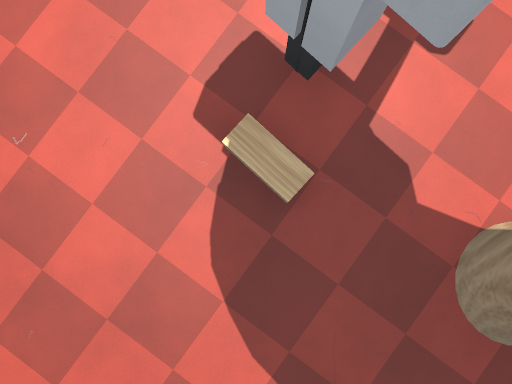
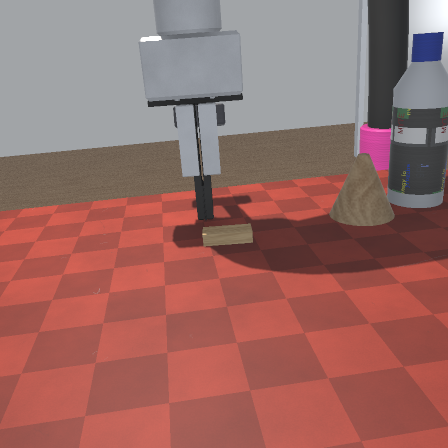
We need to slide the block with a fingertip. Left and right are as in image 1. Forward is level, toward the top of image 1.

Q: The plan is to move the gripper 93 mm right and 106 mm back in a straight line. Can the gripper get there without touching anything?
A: No
